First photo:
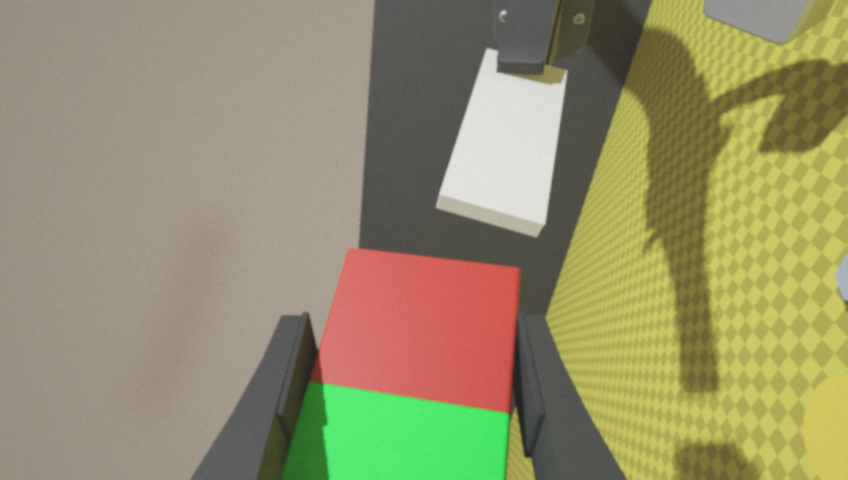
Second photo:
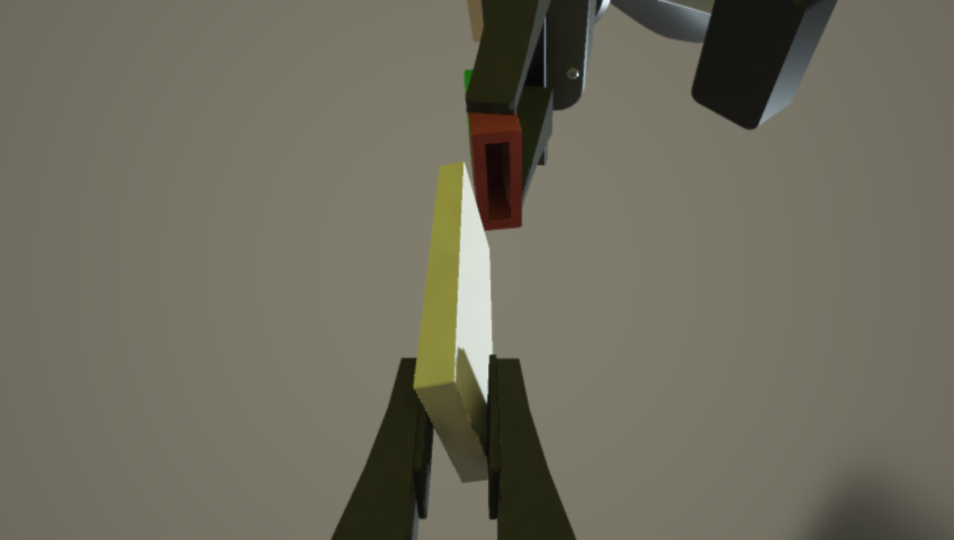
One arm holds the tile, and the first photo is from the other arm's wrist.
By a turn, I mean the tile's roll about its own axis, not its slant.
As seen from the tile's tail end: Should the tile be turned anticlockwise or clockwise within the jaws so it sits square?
Clockwise
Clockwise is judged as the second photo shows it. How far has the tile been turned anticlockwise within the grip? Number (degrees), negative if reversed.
14
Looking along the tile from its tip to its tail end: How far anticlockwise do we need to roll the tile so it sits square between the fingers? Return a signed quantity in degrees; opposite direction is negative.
14
